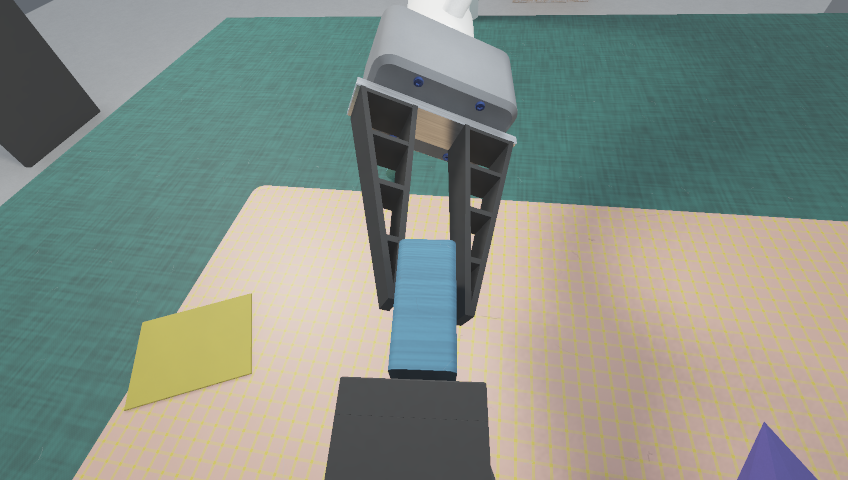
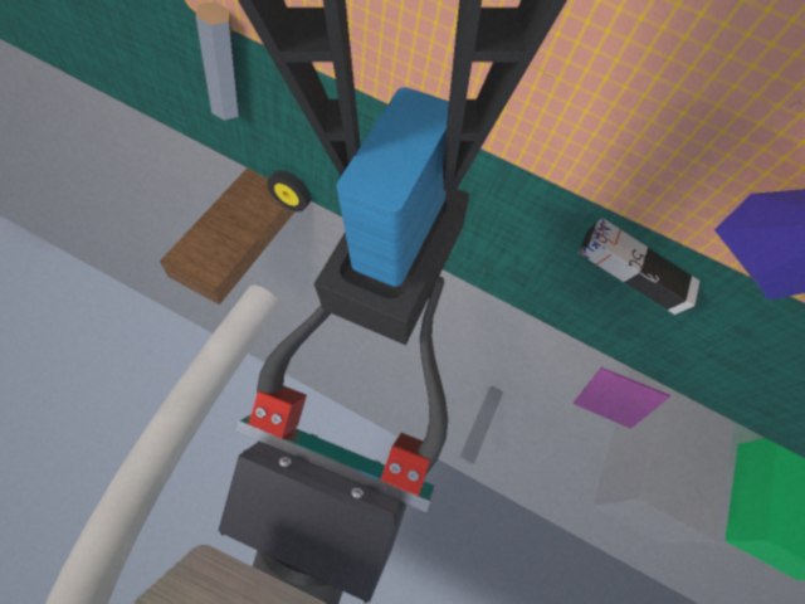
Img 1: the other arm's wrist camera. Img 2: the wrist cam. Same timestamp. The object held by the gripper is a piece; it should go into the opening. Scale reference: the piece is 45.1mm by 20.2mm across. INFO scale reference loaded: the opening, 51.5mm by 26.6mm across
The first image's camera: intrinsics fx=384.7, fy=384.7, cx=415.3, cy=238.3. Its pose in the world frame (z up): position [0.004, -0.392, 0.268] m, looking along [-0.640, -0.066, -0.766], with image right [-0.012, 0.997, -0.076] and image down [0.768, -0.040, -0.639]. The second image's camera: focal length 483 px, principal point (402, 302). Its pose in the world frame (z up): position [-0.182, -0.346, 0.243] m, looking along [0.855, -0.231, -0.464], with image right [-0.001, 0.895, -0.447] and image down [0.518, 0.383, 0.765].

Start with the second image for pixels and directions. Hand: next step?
It's lined up and straight, so guide it straight in.
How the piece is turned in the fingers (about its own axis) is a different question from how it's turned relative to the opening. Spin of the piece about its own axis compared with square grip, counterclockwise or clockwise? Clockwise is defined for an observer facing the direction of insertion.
clockwise
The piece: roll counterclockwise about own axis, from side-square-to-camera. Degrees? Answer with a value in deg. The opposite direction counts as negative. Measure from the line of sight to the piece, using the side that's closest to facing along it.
-25
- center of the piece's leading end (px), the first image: (424, 389)
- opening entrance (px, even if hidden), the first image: (417, 404)
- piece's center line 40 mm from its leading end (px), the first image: (427, 282)
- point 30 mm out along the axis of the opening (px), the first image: (421, 317)
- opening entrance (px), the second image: (395, 235)
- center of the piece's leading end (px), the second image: (400, 230)
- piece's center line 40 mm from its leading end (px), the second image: (399, 156)
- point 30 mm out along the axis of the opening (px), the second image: (394, 186)
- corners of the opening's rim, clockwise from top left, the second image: (392, 176), (452, 198), (398, 303), (333, 276)
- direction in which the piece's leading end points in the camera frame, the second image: [0.00, 0.43, 0.91]
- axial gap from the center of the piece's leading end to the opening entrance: 0.0048 m
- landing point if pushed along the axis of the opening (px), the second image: (400, 237)
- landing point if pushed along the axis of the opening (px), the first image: (423, 404)
